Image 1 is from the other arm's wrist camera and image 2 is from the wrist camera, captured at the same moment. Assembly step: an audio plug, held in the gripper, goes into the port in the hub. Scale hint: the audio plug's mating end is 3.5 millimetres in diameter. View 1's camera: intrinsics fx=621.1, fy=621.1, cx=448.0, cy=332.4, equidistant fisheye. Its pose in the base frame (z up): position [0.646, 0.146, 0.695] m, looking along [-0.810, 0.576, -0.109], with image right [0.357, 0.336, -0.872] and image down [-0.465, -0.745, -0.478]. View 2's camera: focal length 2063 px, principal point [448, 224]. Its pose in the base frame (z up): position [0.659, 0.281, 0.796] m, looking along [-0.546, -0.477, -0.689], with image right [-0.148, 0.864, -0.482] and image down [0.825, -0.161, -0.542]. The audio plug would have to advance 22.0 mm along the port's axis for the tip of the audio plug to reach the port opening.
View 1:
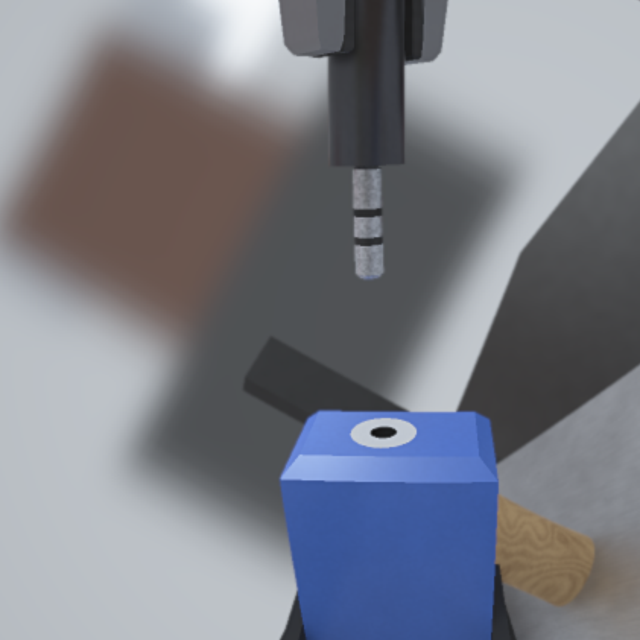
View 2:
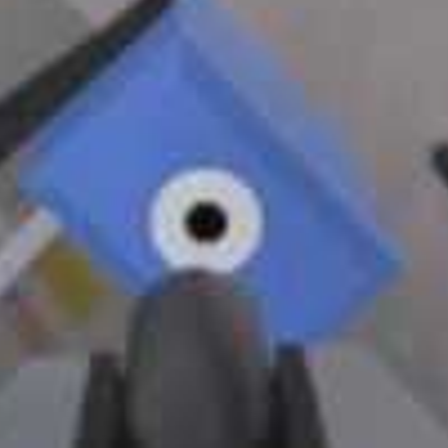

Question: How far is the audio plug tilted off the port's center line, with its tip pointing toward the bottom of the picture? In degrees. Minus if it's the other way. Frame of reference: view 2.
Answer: 0
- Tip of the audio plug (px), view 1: [369, 276]
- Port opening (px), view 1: [383, 432]
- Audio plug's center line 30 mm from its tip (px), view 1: [366, 35]
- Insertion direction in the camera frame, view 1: [0.00, 0.95, 0.30]
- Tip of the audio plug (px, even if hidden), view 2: [194, 285]
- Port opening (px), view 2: [206, 222]
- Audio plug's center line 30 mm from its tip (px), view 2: [199, 407]
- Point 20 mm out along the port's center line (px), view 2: [210, 279]
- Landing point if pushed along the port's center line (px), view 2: [192, 221]
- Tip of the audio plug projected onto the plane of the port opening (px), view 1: [376, 435]
